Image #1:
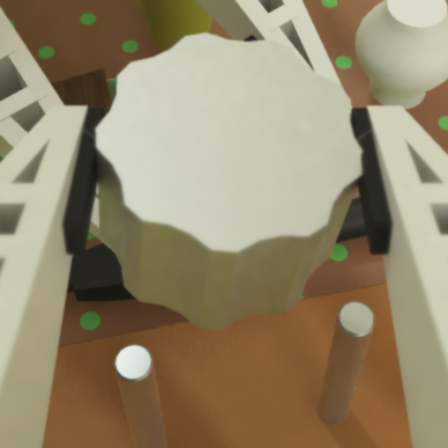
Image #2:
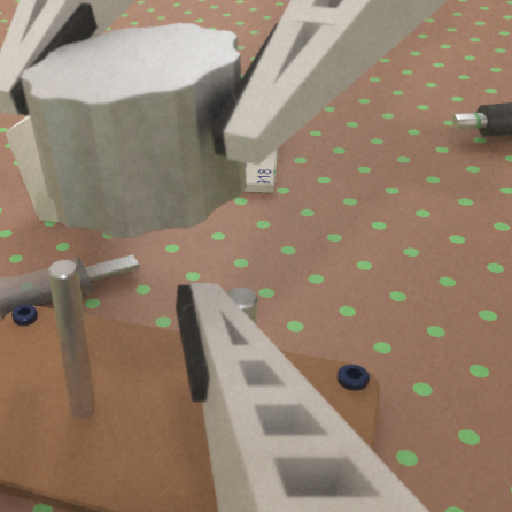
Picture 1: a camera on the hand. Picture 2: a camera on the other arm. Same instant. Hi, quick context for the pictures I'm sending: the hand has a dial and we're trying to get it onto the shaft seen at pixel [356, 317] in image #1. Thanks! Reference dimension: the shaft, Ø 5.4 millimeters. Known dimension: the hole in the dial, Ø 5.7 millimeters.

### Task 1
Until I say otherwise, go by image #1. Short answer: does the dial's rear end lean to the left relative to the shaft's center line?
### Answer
no
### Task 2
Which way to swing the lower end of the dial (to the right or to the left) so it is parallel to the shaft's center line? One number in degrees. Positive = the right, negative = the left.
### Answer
5
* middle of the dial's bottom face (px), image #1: [217, 220]
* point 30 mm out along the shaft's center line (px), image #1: [385, 204]
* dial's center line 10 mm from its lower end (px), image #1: [224, 175]
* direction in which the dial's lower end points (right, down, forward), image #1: [-0.09, 0.60, 0.80]
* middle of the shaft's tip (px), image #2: [62, 267]
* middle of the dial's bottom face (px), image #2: [146, 185]
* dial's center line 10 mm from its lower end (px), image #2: [137, 120]
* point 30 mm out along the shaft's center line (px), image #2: [40, 109]
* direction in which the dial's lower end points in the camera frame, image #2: [0.17, 0.80, 0.57]
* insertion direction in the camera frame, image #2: [0.10, 0.78, 0.62]
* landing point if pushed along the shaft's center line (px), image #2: [152, 306]
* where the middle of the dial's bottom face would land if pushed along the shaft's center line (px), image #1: [218, 303]
